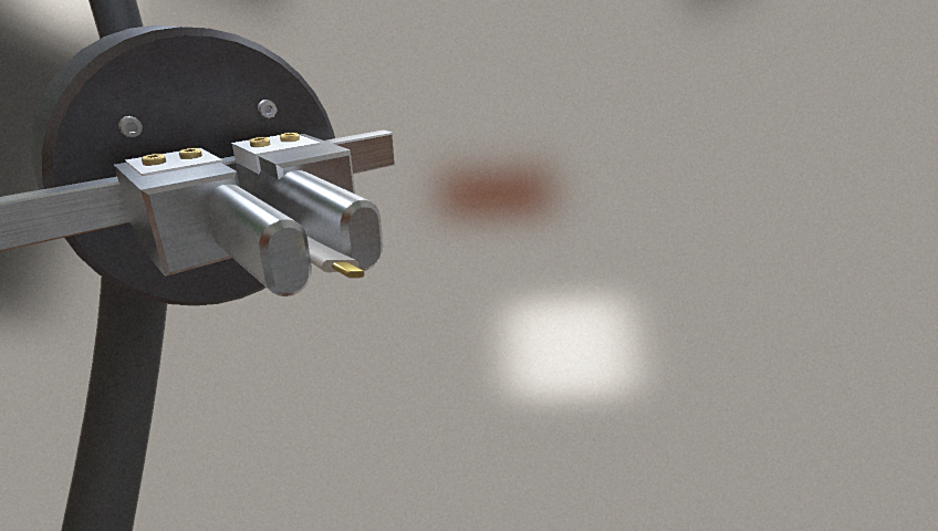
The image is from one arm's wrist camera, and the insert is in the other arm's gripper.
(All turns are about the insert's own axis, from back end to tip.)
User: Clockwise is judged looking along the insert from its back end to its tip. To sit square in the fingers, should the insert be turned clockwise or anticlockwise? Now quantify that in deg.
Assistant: clockwise, 17°

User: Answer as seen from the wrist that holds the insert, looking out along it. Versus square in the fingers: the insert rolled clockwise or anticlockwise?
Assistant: anticlockwise

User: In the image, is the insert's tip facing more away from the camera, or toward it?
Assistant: toward
